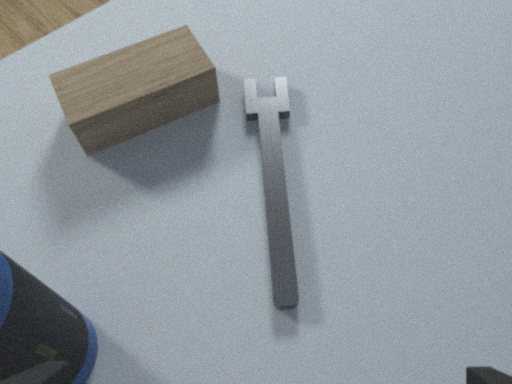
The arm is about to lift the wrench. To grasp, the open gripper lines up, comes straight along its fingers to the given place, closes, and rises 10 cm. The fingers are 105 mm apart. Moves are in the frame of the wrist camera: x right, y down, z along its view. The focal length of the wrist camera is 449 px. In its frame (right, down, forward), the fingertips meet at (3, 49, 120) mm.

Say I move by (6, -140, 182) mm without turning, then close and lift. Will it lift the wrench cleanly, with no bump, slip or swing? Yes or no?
No

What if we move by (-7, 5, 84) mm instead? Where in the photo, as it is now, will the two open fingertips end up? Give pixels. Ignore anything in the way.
(131, 308) and (362, 311)

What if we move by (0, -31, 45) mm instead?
(121, 238) and (407, 240)

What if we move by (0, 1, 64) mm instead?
(135, 313) and (391, 315)
